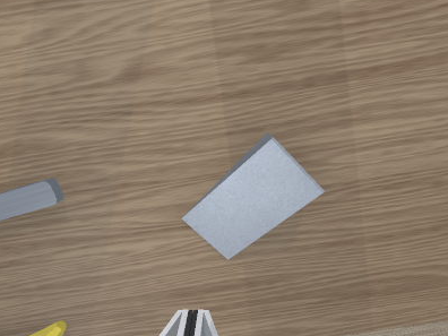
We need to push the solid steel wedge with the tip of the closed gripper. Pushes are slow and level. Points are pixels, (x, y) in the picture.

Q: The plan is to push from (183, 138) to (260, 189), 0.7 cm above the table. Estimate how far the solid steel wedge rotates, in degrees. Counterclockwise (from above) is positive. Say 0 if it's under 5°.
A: 0

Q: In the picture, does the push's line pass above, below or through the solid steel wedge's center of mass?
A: Through it

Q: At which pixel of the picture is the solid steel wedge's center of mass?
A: (260, 191)
